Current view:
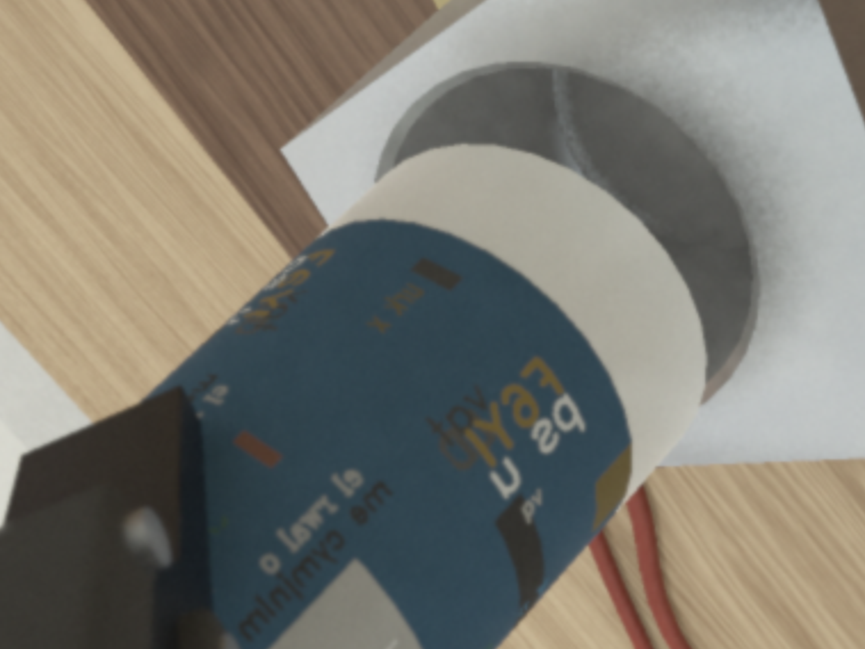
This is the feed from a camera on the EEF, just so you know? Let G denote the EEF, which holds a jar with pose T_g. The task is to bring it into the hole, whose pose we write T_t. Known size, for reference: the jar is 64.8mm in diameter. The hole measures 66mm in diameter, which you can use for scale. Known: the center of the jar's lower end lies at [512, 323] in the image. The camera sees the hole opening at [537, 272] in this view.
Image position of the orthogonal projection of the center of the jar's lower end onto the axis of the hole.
[498, 311]
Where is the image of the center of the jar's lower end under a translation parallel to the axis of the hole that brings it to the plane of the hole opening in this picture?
[550, 283]
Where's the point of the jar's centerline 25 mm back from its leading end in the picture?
[418, 419]
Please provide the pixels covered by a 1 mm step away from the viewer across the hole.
4.5
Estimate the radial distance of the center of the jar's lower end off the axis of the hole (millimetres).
3.0
